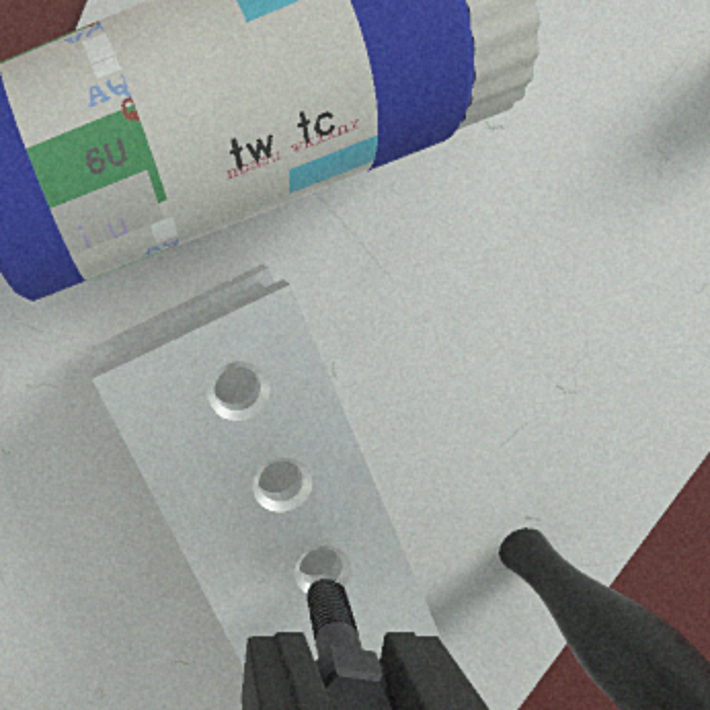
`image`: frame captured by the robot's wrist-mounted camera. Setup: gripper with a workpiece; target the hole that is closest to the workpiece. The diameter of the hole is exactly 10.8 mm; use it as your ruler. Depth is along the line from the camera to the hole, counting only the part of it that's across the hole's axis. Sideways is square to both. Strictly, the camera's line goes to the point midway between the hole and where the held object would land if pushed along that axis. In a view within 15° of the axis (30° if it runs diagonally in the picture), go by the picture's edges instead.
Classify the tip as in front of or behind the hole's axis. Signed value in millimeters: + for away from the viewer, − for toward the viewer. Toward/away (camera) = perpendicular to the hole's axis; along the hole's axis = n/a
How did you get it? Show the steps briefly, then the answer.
Tip at (326, 594), hole at (323, 571)
Gap along the axis ≈ 4.9 mm
Pushed straight in, it lands at (320, 583)
Its miss has a component of 10.4 px away from the viewer
Scale that way ≈ 3.46 px/mm
Offset = 10.4 / 3.46 = 3.0 mm
Answer: 3.0
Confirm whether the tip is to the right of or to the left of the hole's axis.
Left
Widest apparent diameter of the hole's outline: 44 px
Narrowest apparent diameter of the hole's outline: 37 px
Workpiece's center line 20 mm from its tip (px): (338, 645)
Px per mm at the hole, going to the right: 4.0
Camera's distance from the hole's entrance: 20.9 cm
